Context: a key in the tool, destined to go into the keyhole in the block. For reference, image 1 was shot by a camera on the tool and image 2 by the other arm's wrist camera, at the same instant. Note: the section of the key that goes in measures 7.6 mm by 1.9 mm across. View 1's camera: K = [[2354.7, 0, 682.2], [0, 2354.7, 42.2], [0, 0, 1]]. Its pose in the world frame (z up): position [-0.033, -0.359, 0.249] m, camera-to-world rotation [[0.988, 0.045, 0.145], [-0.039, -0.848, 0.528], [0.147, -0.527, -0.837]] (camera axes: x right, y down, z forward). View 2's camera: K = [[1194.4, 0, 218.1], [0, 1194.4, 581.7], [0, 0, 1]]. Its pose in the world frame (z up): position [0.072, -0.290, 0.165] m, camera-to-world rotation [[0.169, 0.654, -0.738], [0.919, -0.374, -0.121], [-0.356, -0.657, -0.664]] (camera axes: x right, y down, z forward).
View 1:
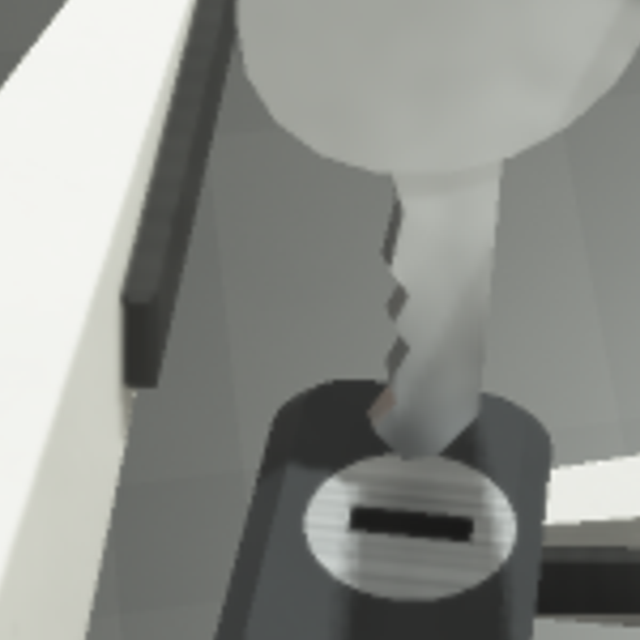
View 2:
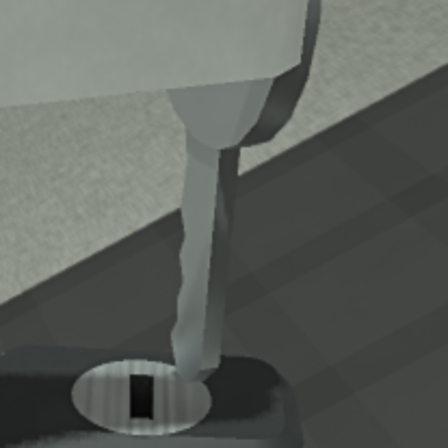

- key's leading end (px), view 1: (416, 448)
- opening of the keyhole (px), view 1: (411, 524)
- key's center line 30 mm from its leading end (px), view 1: (444, 65)
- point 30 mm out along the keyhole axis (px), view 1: (439, 142)
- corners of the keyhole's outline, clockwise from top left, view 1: (351, 505), (474, 518), (470, 543), (346, 530)
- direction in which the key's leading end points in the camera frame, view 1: [-0.11, 0.85, 0.52]
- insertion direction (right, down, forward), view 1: [-0.11, 0.85, 0.52]
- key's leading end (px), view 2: (190, 376)
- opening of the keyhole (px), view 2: (141, 396)
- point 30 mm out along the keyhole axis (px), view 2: (158, 80)
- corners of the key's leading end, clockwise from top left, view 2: (177, 371), (194, 368), (204, 380), (186, 383)
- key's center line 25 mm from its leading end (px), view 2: (212, 115)
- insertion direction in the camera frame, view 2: [-0.09, 0.76, 0.65]
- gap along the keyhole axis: 2.4 mm
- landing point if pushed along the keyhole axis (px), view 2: (188, 397)
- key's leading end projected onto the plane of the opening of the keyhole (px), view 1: (414, 476)
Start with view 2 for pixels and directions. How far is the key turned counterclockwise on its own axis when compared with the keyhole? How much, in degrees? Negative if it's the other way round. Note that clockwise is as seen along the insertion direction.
23
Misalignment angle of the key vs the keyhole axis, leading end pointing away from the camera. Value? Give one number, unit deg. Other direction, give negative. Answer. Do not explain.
0
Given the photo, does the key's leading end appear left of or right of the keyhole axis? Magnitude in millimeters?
right, 4.6 mm
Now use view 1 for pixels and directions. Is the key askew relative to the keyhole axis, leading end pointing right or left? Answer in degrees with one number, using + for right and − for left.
0
